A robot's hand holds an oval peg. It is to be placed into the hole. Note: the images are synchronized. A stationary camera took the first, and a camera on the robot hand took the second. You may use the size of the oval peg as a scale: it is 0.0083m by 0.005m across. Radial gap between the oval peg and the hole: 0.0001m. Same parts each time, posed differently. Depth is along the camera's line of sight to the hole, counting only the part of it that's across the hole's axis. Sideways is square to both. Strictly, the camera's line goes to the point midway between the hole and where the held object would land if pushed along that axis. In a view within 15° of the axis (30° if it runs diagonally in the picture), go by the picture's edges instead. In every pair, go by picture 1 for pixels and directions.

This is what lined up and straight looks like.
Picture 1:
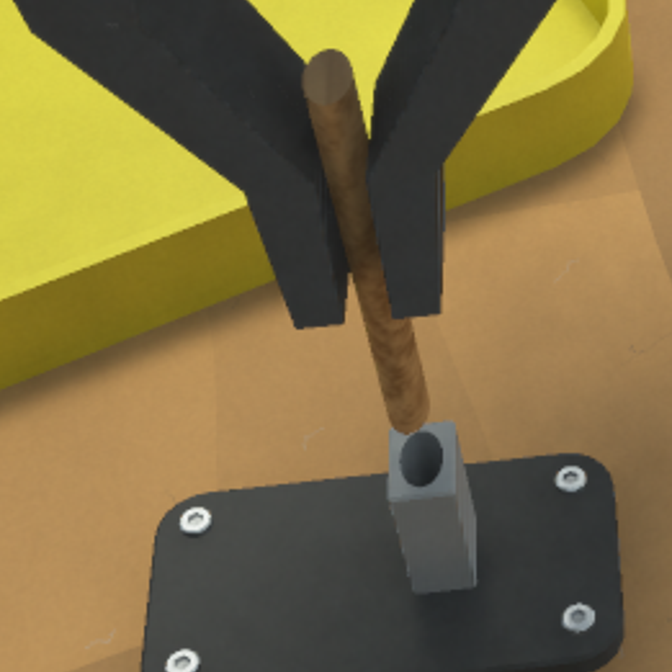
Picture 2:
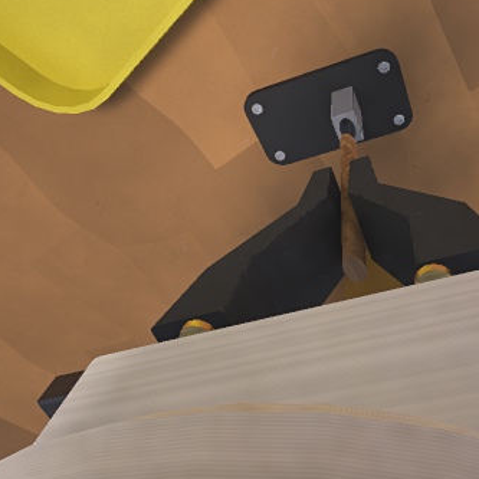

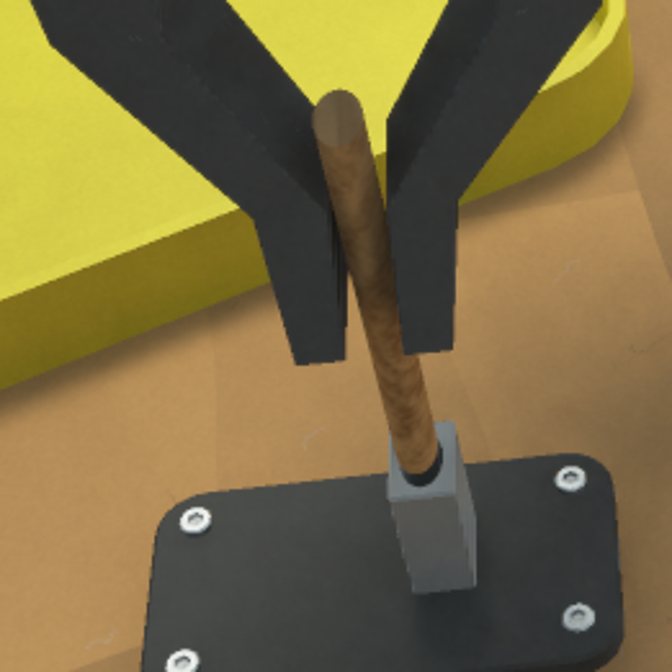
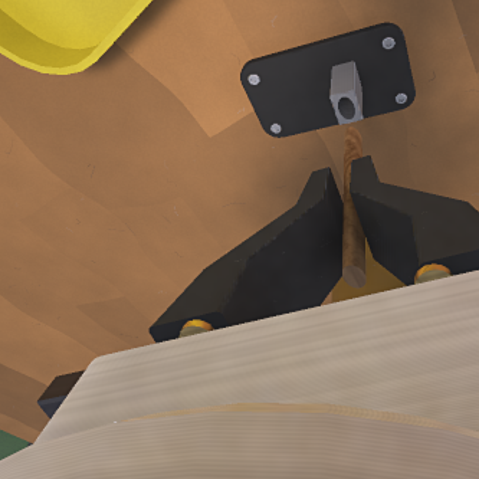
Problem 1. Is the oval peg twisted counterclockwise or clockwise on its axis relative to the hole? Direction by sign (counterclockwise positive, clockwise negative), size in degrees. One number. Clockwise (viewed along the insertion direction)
+3

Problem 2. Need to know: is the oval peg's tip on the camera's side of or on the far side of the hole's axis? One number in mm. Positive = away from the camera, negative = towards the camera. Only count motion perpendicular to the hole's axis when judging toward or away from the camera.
-5
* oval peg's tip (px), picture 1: (416, 445)
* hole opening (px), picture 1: (421, 458)
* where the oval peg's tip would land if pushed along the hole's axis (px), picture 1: (427, 492)

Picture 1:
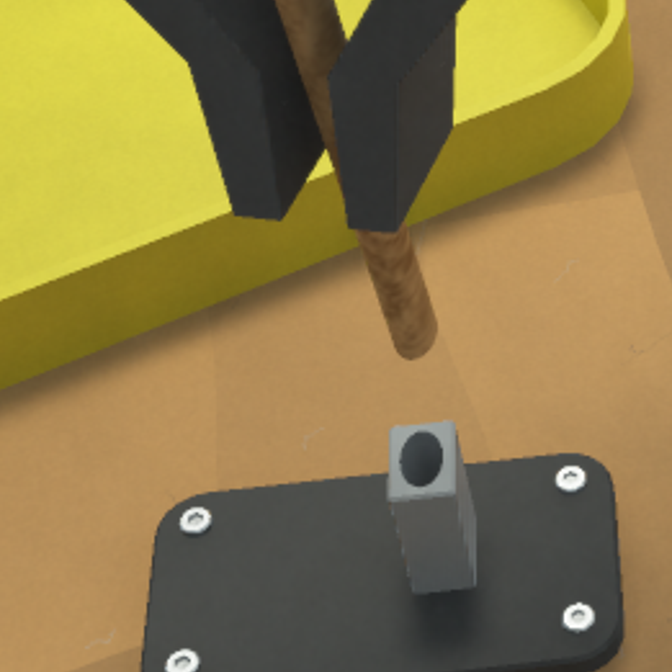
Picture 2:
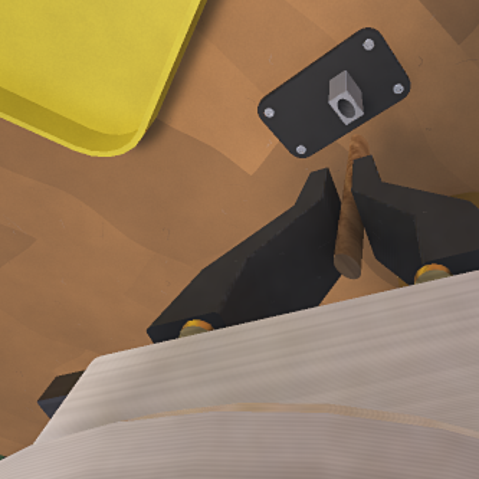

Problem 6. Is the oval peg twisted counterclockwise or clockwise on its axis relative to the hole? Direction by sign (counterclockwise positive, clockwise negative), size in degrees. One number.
-3

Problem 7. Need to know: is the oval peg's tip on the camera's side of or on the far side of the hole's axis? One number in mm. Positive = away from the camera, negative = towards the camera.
-3

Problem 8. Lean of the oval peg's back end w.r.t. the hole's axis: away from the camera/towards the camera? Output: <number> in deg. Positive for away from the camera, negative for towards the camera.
+4
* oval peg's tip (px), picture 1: (415, 332)
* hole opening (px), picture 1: (421, 458)
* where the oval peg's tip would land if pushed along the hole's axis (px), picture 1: (447, 470)

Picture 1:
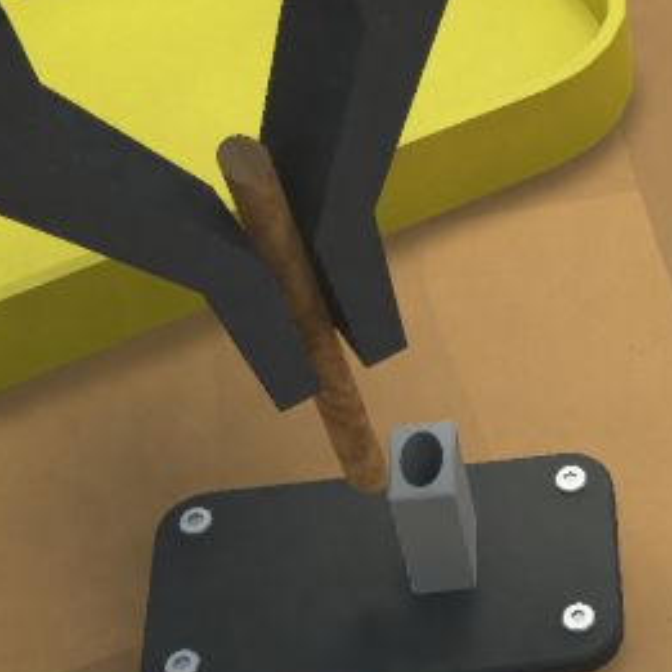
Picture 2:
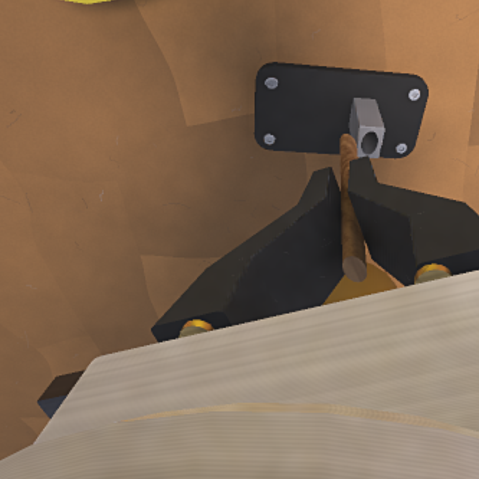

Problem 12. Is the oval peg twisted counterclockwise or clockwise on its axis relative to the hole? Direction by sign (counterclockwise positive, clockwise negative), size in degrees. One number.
+26

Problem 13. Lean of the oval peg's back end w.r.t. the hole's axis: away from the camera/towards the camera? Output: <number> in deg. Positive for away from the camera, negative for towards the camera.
+1
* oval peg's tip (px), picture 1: (365, 469)
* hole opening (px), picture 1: (421, 458)
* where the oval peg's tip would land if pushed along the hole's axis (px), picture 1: (366, 470)

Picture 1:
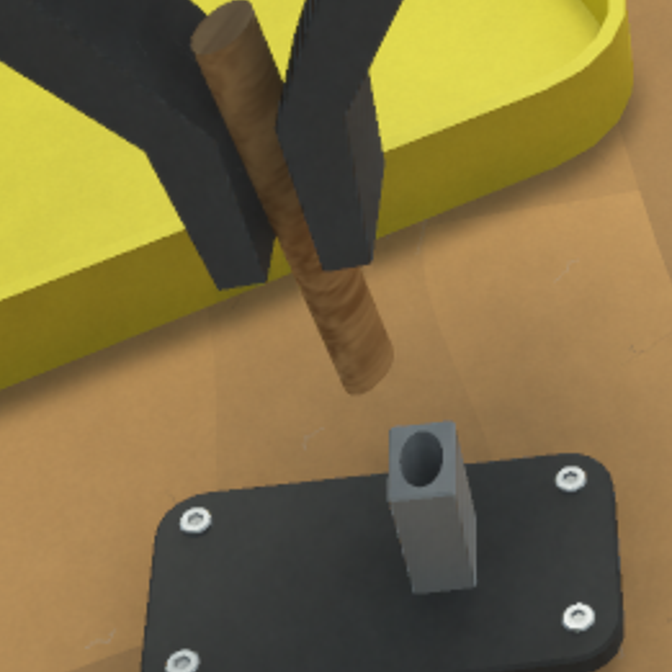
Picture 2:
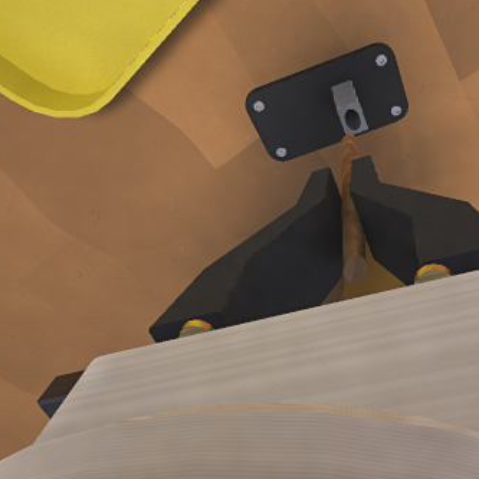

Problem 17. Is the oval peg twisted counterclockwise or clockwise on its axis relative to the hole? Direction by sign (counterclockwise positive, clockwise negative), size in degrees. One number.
-28

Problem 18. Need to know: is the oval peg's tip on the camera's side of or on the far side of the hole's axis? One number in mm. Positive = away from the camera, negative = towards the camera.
+2
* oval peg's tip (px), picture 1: (368, 368)
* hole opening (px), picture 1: (421, 458)
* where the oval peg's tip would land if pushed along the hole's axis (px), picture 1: (391, 455)

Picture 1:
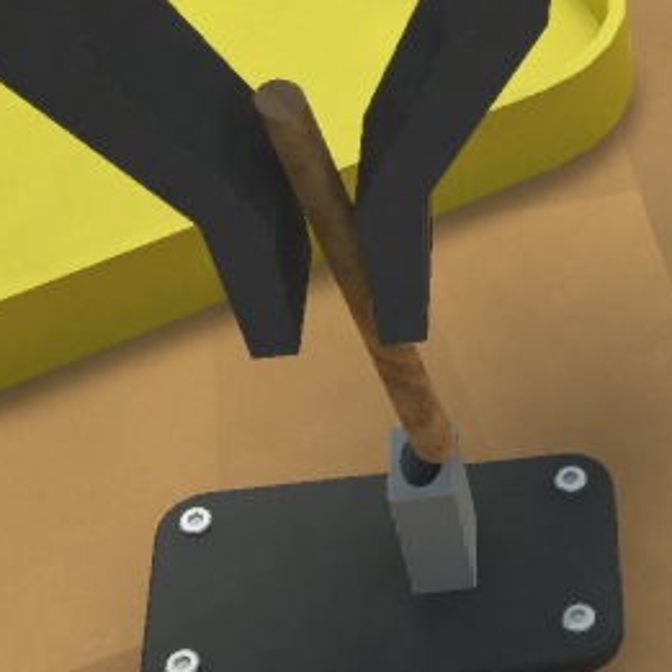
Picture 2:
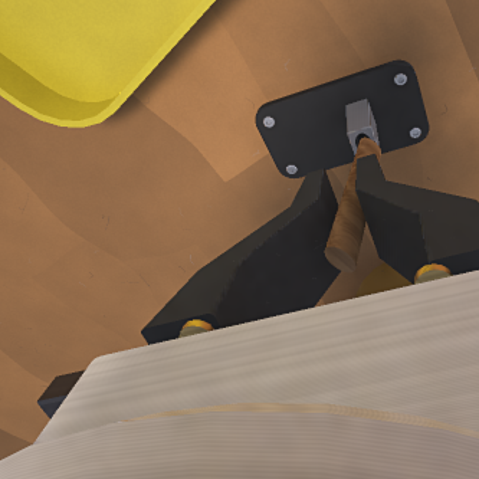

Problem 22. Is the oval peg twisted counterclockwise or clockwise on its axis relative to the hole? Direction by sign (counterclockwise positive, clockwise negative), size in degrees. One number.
+27

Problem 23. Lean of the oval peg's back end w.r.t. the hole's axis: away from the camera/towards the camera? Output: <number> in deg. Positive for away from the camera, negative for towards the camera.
+8
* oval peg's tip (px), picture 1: (433, 441)
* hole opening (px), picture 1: (421, 458)
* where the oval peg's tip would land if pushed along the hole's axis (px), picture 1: (437, 457)
